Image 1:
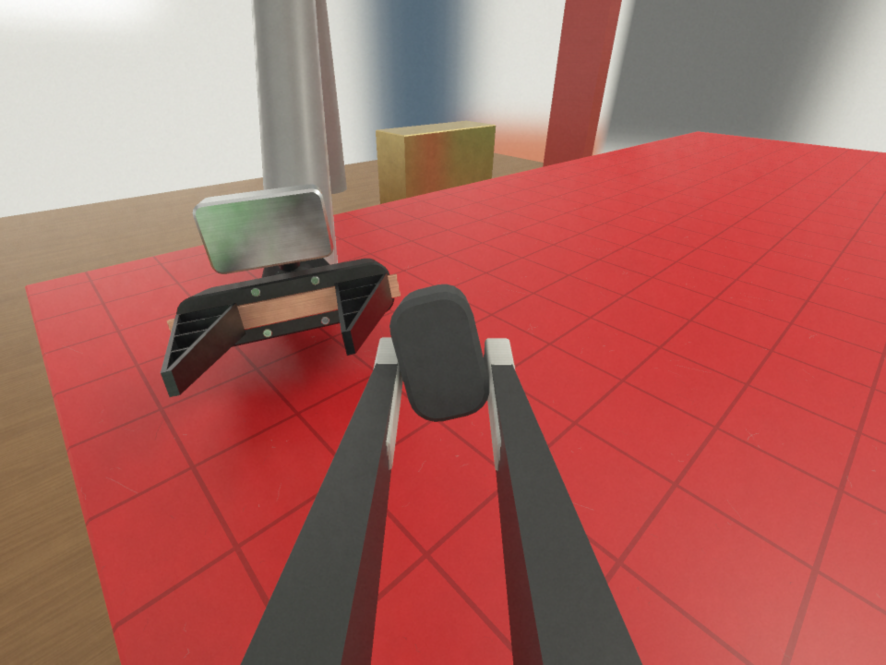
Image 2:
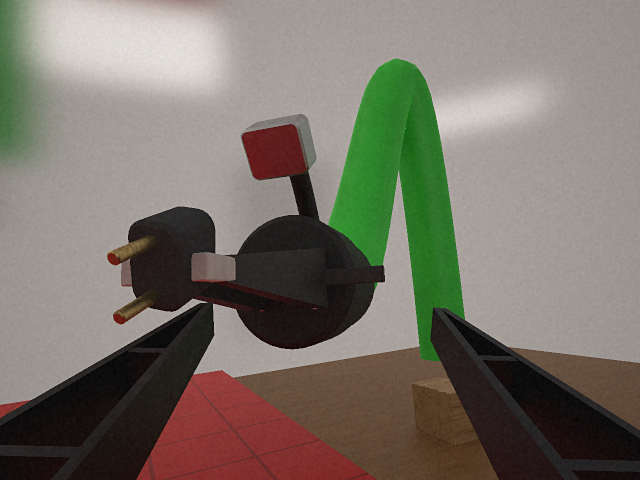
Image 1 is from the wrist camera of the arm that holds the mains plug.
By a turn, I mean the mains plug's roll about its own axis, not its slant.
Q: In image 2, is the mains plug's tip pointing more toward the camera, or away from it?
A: toward
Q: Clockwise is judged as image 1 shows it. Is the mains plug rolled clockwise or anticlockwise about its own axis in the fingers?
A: anticlockwise
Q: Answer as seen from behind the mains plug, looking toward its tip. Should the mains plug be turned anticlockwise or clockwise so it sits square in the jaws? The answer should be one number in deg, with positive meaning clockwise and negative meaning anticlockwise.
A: 14.1
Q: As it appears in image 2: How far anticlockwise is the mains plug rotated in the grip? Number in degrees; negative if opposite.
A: -14.1
